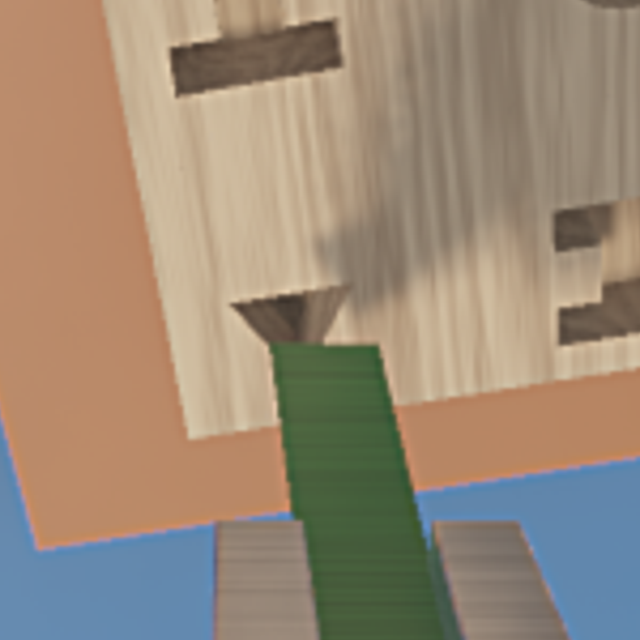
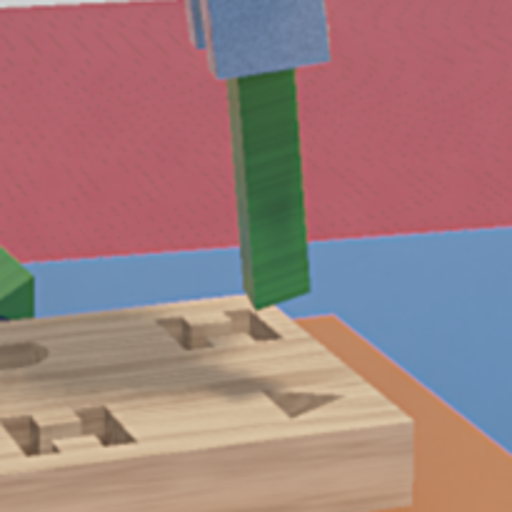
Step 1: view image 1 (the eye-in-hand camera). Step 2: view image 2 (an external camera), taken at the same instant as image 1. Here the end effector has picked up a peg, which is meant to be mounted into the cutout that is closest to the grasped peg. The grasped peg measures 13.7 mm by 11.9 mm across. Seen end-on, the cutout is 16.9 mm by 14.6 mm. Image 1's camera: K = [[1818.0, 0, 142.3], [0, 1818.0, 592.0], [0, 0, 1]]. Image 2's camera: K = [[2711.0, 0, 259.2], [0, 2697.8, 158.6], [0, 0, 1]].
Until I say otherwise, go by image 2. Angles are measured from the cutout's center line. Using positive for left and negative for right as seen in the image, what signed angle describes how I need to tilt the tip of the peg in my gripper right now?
4°
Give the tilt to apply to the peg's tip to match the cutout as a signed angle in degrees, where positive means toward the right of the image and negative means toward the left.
-4°
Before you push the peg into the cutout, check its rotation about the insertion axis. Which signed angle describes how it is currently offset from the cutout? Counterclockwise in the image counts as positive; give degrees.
-10°
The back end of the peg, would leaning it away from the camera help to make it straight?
Yes
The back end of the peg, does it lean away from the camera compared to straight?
No
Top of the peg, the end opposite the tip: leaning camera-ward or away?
Camera-ward
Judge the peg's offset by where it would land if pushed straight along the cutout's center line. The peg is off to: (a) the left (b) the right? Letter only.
a
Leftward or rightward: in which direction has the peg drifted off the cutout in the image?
Leftward
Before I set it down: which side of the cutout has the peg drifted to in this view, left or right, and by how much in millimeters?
Left, 5.6 millimeters
